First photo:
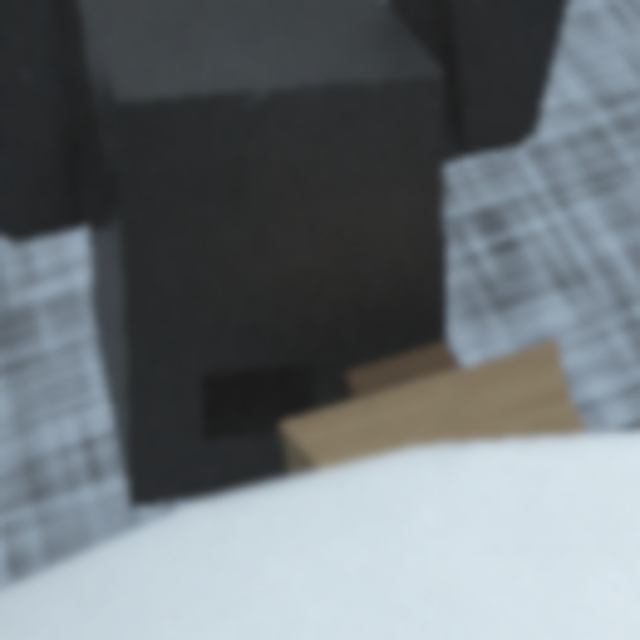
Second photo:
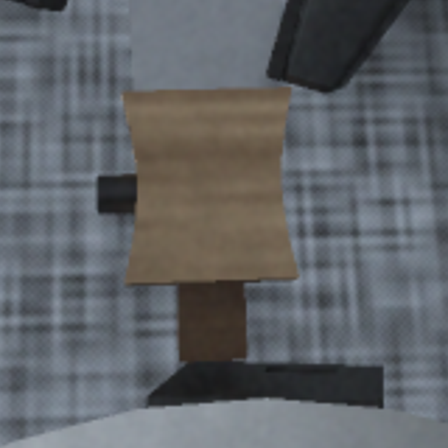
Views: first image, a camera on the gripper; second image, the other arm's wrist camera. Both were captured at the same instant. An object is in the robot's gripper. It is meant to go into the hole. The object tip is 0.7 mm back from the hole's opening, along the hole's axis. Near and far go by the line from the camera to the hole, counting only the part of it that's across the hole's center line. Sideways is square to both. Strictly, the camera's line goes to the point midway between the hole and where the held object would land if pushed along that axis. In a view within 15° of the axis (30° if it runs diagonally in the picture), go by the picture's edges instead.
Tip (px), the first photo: (401, 383)
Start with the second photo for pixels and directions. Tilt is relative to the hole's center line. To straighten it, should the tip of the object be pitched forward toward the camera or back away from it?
The tip should be pitched back away from the camera.
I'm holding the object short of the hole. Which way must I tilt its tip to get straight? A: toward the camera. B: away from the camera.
B
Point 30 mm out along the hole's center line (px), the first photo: (337, 626)
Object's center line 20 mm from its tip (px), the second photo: (207, 152)
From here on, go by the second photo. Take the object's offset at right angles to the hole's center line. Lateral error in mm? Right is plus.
-9 mm
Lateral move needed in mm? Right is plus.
9 mm
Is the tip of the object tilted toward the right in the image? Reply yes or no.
yes
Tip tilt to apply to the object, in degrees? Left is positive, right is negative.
+3°
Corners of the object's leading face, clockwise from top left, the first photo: (344, 371), (447, 340), (457, 395), (355, 427)
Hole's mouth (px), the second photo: (301, 370)
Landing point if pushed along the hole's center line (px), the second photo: (212, 368)
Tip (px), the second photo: (212, 360)
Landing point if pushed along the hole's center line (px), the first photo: (399, 379)
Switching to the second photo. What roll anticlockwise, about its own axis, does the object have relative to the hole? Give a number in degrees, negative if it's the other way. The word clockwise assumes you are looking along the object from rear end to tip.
10
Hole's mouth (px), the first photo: (259, 401)
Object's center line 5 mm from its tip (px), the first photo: (422, 420)
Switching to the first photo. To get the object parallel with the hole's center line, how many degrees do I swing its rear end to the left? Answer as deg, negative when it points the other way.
1
